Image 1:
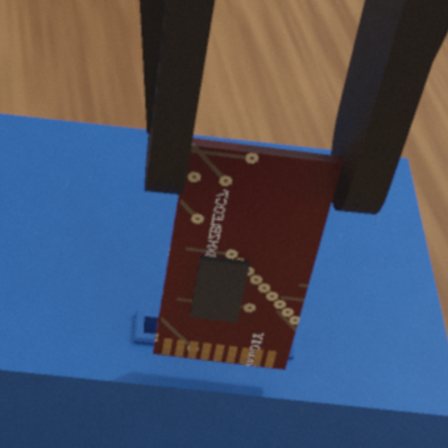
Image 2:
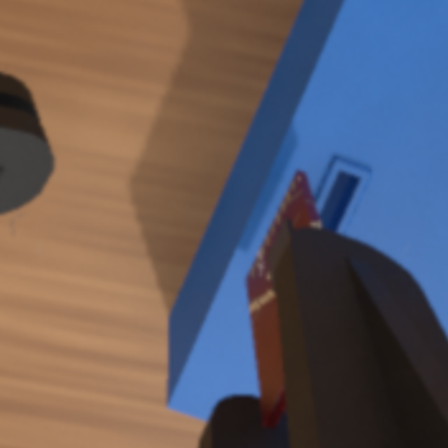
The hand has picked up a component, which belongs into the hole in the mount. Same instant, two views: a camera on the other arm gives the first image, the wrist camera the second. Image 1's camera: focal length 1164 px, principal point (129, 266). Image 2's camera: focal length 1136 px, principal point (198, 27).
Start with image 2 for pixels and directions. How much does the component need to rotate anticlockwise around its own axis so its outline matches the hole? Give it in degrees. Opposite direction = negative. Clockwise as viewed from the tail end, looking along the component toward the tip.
1
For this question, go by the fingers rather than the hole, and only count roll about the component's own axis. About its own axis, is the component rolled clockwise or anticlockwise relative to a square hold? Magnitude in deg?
clockwise, 1°
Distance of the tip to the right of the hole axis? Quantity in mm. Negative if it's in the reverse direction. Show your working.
Tip at (275, 226), hole at (322, 235)
Gap along the axis ≈ 2.5 mm
Pushed straight in, it lands at (273, 219)
Its miss has a component of 43.6 px to the left
Scale that way ≈ 6.12 px/mm
Offset = 43.6 / 6.12 = 7.1 mm
Answer: -7.1
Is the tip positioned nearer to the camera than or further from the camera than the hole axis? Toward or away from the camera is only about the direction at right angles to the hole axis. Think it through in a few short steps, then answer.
Image 2: tip at (275, 226), hole at (322, 235)
Image 1: tip at (219, 359), hole at (214, 331)
Let g be the gap along the axis, d the offset away from image 2's camera, and s the offset to the right in image 2
s ≈ -7.1 mm
In image 2 it looks -3.4 mm out along the axis: 0.44 g + 0.9 d + 0.04 s = -3.4
In image 1 it looks -4.0 mm out along the axis: 0.72 g + 0.49 d + 0.5 s = -4.0
Solving: g = 2.6 mm, d = -4.7 mm
Answer: nearer
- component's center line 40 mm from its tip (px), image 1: (264, 152)
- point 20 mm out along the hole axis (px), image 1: (233, 238)
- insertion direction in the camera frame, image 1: [-0.10, 0.74, 0.67]
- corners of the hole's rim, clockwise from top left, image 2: (339, 169), (361, 177), (306, 298), (284, 291)
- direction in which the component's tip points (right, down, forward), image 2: [-0.02, -0.26, 0.97]
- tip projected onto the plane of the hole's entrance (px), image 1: (216, 370)
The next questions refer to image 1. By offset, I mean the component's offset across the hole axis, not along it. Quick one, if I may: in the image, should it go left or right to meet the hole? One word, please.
left
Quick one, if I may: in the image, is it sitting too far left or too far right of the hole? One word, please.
right
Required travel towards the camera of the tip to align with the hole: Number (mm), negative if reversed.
-8.4
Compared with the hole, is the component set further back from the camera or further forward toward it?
Further forward
